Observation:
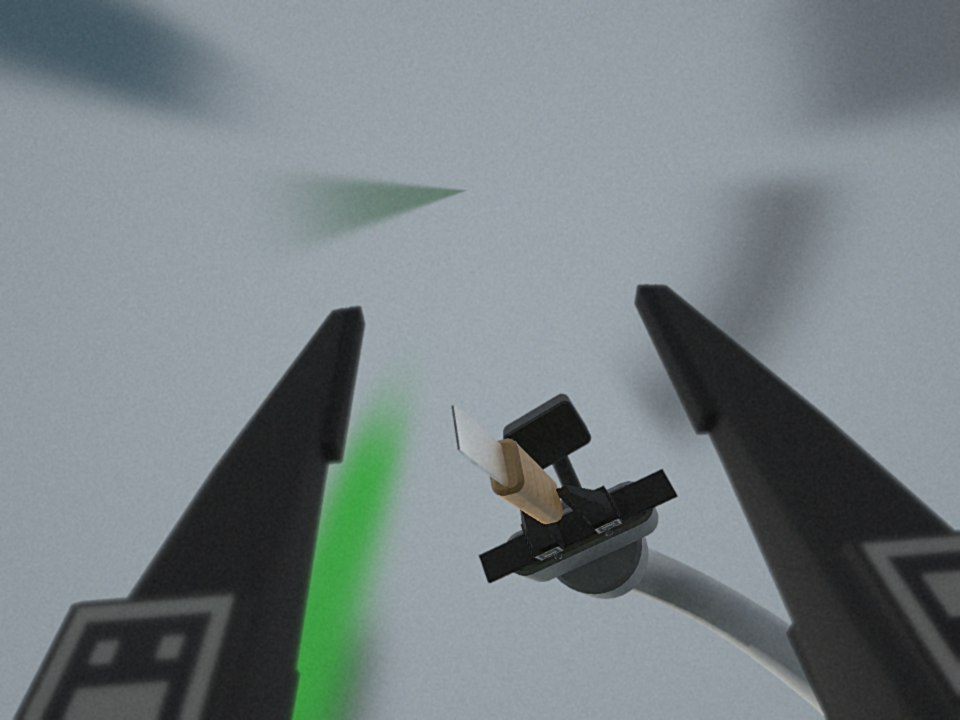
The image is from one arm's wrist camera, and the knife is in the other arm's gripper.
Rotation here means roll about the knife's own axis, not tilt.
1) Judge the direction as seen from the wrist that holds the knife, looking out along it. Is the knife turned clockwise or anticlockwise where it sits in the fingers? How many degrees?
Anticlockwise, 12°
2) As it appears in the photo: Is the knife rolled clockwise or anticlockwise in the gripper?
Clockwise
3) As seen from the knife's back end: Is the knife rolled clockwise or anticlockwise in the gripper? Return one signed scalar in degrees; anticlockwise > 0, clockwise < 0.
+12
